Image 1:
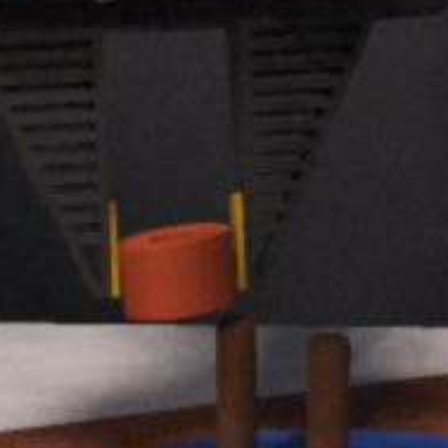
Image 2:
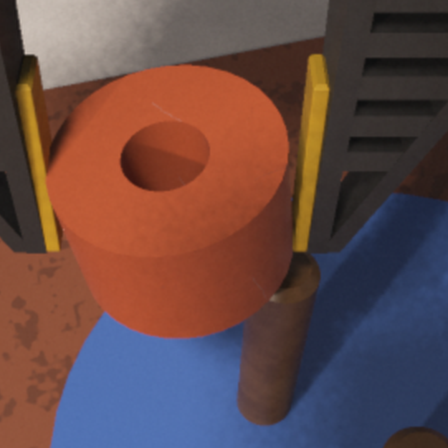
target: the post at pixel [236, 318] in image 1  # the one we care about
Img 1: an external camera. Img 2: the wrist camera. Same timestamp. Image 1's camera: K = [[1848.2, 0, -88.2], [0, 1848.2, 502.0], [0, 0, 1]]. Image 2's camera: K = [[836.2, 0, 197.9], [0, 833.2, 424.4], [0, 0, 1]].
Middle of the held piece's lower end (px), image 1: [181, 306]
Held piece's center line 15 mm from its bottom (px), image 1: [172, 245]
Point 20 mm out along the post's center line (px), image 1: [235, 235]
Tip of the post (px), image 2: [285, 267]
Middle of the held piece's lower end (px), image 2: [187, 248]
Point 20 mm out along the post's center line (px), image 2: [302, 161]
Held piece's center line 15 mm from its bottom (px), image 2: [168, 169]
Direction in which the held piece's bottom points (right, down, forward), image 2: [0.13, 0.41, 0.90]
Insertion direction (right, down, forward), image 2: [0.00, 0.42, 0.91]
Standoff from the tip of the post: 3.5 mm
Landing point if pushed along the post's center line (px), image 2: [187, 264]
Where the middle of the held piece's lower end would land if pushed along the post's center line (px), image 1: [182, 321]
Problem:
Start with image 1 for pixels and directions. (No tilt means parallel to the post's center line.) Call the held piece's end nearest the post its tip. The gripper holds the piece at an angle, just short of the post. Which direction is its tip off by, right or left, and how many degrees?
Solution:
Right, 7 degrees
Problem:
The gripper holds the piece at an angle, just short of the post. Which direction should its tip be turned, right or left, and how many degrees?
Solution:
Left, 7 degrees
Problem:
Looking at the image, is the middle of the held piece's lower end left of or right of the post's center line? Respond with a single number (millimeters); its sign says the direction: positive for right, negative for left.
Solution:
-13.0
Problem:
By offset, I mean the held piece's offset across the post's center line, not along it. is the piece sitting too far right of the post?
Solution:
no
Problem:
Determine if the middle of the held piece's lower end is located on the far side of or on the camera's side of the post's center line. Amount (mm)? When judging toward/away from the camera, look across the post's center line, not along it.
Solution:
Camera's side, 2.2 mm
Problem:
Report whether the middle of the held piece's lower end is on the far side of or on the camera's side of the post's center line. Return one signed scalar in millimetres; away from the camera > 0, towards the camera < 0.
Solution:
-2.2
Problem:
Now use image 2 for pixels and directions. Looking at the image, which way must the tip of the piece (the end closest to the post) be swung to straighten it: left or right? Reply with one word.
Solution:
left
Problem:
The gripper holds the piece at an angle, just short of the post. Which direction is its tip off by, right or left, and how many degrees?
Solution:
Right, 8 degrees
